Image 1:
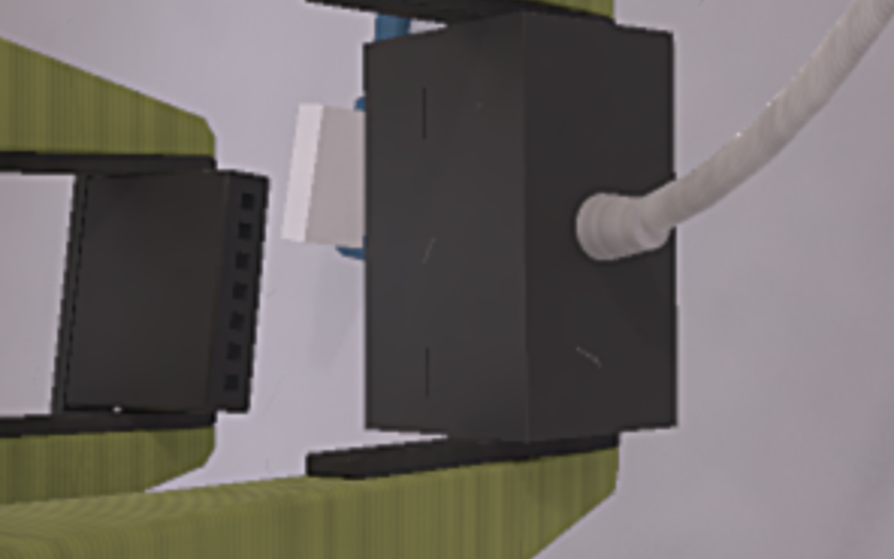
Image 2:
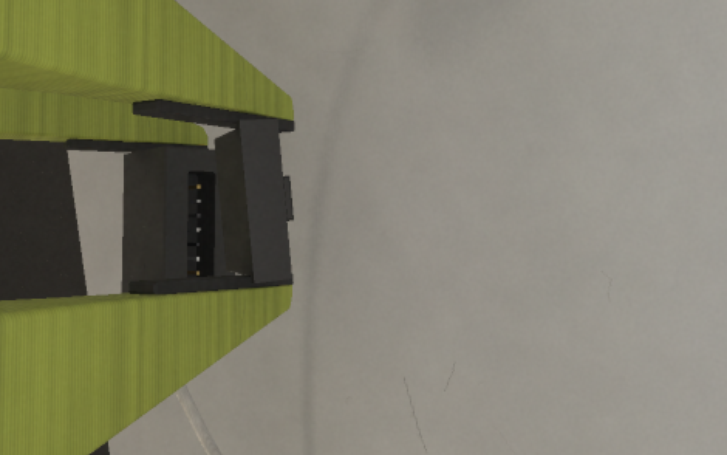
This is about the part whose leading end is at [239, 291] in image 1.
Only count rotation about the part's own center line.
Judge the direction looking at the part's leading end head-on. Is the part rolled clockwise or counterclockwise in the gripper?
Clockwise
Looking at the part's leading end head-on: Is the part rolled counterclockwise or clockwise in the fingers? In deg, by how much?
6° clockwise
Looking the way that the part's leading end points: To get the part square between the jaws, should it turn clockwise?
Yes
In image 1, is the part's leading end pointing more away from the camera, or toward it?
Toward
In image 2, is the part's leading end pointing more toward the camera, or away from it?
Away
